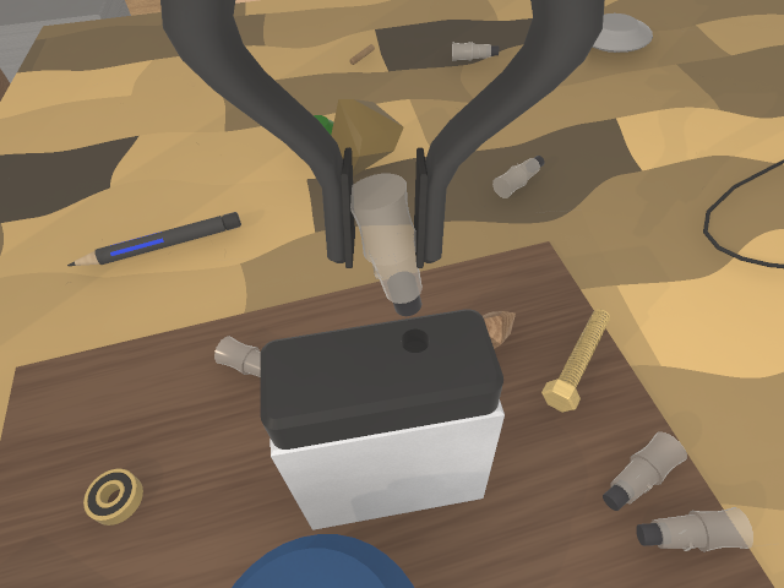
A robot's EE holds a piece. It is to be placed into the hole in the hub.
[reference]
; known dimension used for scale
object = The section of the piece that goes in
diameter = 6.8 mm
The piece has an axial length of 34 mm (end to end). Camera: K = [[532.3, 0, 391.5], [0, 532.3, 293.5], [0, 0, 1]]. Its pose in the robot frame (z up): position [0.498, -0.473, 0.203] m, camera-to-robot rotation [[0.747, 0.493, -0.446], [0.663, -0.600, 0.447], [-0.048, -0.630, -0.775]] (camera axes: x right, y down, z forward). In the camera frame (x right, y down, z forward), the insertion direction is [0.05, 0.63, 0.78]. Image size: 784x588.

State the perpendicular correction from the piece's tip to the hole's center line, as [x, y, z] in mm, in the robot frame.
[1.3, 0.7, 0.0]
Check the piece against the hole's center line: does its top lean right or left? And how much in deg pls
10° left
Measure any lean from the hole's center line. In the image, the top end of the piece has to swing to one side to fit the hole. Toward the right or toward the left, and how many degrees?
Toward the right, 10°
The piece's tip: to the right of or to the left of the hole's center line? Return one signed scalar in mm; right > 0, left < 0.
-1.4
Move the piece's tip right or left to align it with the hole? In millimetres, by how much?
1.4 mm right
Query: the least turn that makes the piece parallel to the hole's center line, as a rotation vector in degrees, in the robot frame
[-1, 12, 0]
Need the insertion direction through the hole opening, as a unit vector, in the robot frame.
[0.00, 0.00, -1.00]
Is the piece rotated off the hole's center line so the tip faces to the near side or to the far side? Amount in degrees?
7° to the near side
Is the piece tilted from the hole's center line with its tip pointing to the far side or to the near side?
Near side
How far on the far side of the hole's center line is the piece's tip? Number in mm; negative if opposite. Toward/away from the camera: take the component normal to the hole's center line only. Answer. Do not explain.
0.4
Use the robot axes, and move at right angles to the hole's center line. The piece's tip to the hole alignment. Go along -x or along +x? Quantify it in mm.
1.3 mm +x
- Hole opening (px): (415, 340)
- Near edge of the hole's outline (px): (415, 353)
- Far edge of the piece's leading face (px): (408, 297)
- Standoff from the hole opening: 14.5 mm
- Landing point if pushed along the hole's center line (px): (409, 339)
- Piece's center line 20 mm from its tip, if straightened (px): (406, 250)
